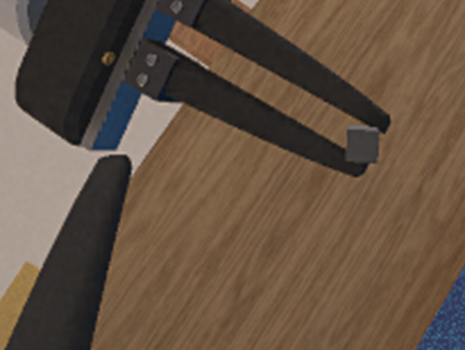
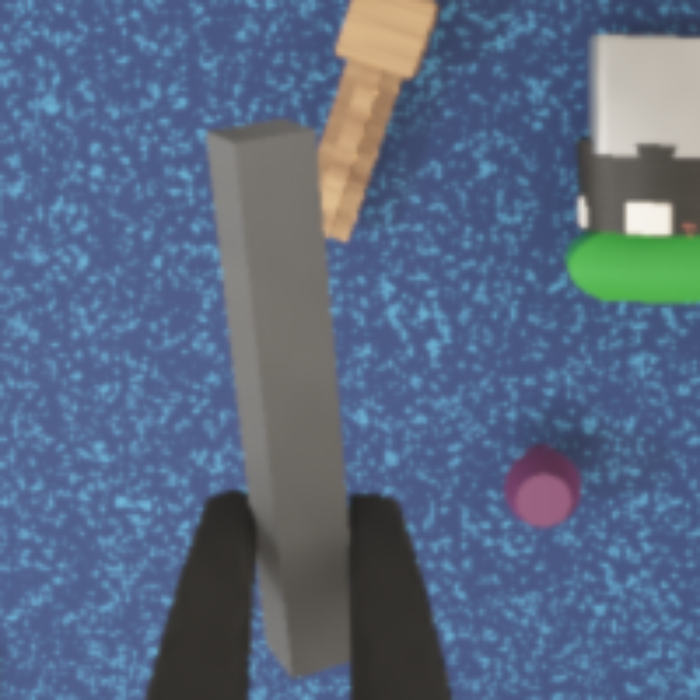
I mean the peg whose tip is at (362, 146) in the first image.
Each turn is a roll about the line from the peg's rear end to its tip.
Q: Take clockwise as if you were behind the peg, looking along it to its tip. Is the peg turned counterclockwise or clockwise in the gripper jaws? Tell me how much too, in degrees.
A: Clockwise, 23 degrees
